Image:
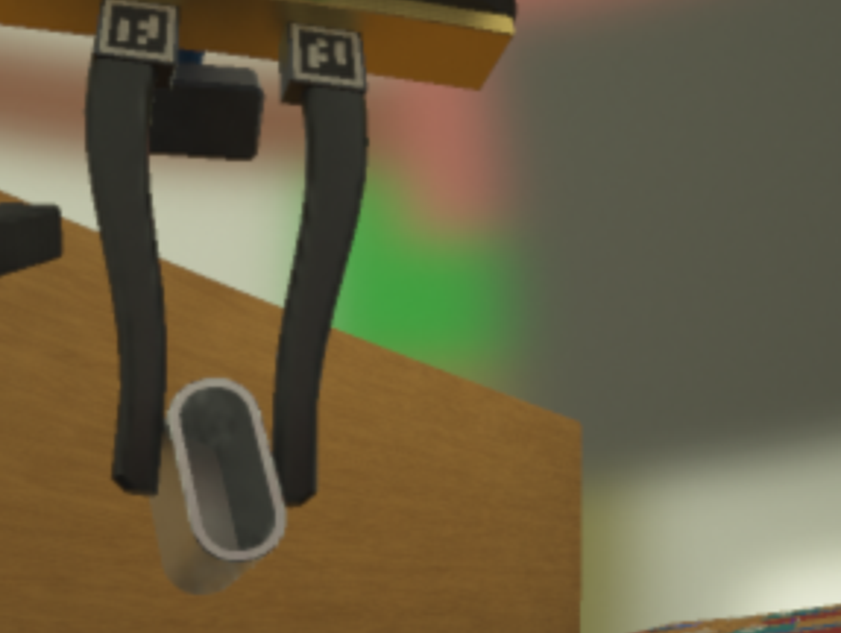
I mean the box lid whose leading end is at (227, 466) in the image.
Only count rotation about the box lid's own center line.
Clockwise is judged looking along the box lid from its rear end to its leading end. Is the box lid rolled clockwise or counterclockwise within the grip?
clockwise
